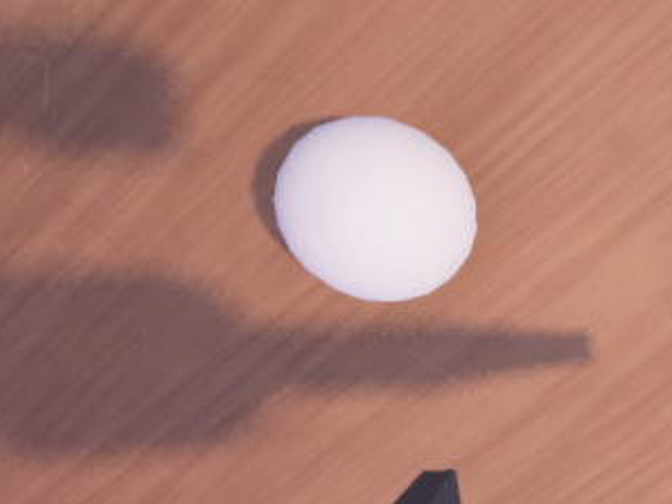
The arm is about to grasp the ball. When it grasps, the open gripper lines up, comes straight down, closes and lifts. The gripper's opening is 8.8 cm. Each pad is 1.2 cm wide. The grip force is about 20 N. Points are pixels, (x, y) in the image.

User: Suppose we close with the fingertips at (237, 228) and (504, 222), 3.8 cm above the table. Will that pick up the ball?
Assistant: Yes
